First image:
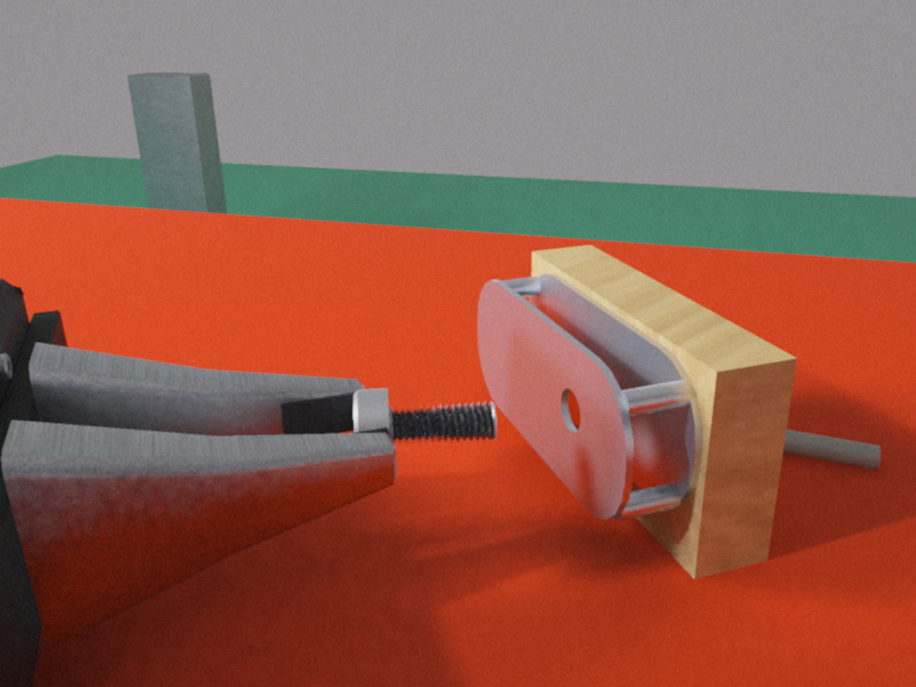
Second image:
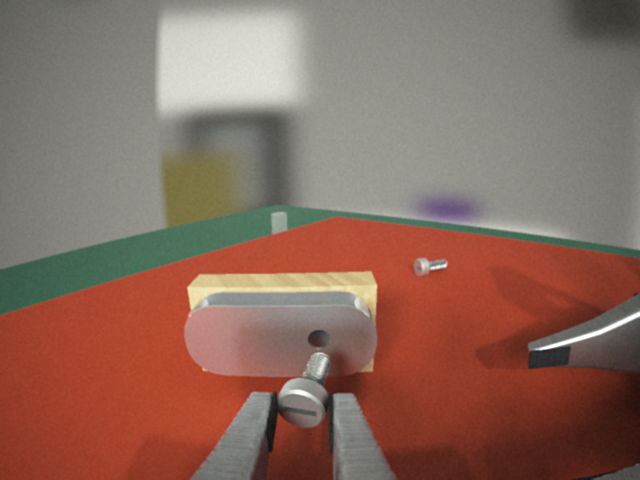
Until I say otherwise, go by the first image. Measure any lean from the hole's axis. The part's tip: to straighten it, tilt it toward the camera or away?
Away, by 11°.

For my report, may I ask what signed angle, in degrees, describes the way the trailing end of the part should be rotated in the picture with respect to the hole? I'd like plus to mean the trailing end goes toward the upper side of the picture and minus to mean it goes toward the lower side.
-7°

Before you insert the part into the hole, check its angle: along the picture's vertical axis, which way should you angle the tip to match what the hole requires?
Up

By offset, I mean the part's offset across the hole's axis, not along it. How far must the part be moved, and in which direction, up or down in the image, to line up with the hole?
0.6 mm down

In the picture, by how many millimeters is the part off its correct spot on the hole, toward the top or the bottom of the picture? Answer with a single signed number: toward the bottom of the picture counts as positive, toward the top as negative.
-0.6 mm

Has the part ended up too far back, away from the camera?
No

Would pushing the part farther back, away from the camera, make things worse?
No

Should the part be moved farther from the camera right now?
Yes
